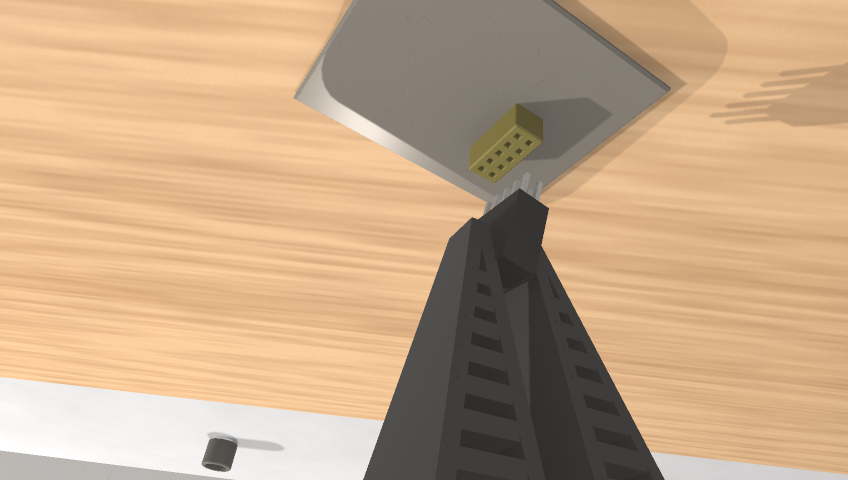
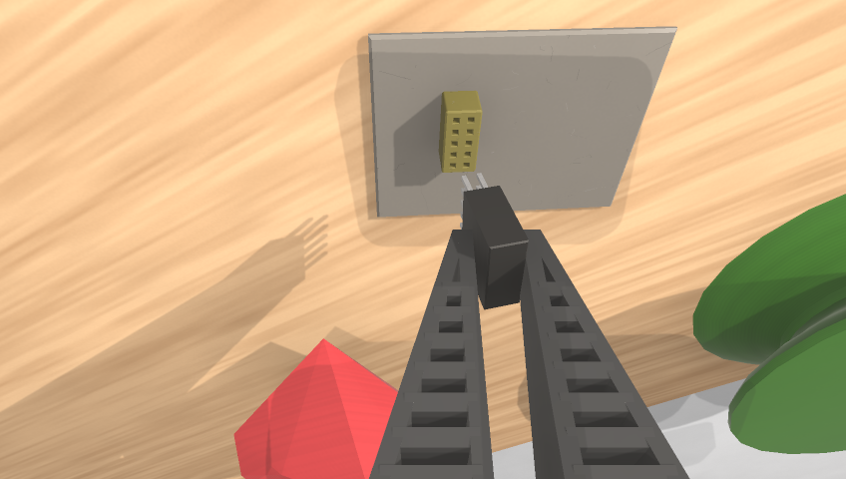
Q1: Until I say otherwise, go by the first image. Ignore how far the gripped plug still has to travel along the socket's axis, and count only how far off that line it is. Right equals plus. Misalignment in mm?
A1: 2.3 mm
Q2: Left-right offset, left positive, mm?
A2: -2.3 mm
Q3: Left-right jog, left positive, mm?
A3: 2.3 mm
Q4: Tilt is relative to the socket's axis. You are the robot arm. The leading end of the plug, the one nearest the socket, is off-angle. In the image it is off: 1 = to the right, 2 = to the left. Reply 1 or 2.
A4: 1
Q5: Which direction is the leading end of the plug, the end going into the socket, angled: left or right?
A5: right
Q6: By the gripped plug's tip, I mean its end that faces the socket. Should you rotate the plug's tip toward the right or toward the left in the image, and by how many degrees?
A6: Toward the left, 10°
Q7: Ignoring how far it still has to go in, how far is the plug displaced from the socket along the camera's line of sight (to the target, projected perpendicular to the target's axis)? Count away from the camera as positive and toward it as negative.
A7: -3.3 mm
